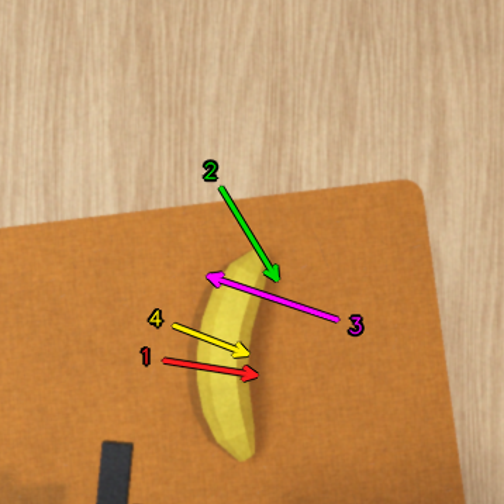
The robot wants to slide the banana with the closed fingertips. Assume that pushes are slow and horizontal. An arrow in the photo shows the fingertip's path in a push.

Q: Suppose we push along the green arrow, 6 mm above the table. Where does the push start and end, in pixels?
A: From (221, 188) to (276, 278)

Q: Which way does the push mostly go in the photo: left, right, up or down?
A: down

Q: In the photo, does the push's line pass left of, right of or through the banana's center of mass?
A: Right of it

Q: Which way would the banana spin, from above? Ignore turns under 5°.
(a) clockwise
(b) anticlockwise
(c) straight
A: a
